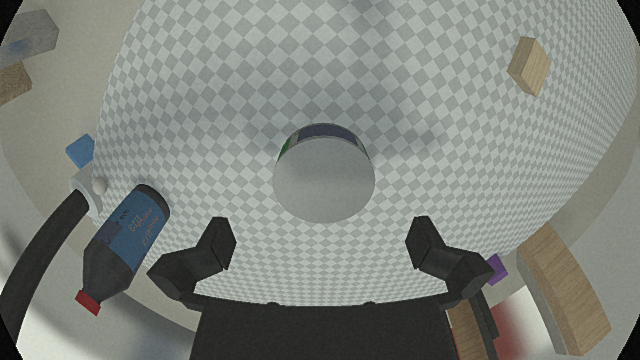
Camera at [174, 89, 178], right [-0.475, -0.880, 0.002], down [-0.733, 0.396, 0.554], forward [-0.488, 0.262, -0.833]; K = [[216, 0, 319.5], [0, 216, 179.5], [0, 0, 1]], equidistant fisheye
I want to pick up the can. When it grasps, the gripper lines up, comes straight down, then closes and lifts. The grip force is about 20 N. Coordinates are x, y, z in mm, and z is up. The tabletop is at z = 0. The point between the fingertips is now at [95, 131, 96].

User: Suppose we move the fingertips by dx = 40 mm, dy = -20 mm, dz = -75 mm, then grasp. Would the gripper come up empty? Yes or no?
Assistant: Yes
